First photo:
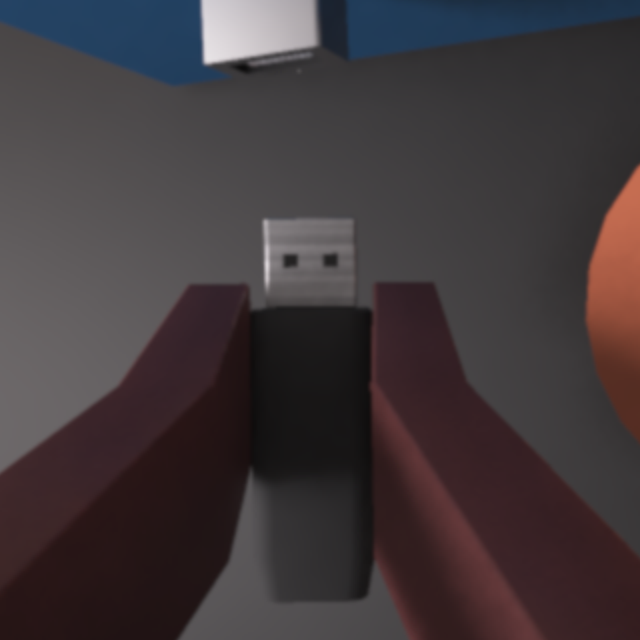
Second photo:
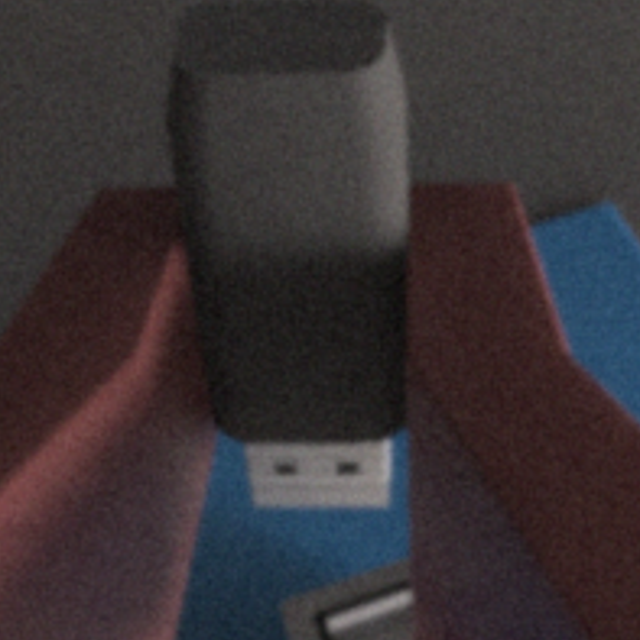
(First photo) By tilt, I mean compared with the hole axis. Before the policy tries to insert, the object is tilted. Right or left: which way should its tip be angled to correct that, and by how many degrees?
Left, 2 degrees

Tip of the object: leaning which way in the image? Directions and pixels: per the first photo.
Right

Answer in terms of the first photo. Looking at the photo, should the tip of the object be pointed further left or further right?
It should be pointed further left.

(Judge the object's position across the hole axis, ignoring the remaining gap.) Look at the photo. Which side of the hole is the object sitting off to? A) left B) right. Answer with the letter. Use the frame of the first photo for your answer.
B
